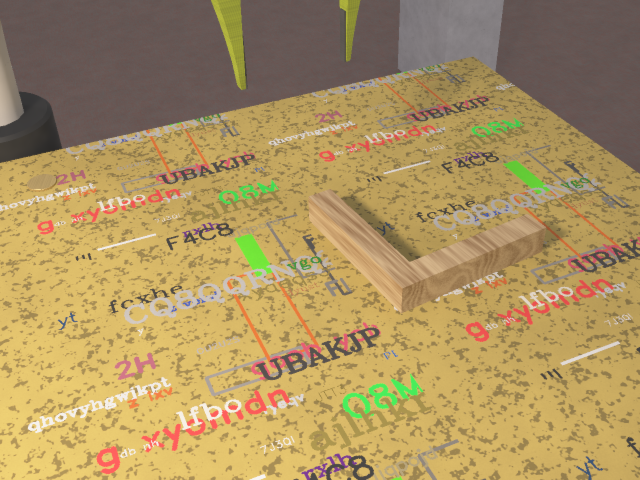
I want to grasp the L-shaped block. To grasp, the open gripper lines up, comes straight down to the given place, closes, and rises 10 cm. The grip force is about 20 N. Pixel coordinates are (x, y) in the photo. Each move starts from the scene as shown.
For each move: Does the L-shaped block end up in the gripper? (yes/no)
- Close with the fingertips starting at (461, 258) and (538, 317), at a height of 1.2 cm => no
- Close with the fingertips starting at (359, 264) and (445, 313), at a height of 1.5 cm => no
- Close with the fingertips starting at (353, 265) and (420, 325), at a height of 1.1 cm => no
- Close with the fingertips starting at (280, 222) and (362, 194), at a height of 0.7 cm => yes
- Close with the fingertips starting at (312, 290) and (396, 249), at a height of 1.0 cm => yes
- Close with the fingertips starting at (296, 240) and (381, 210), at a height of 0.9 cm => yes
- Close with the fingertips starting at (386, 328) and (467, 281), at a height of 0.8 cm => no
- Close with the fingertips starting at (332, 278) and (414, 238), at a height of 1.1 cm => yes
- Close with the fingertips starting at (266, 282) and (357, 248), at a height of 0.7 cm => no
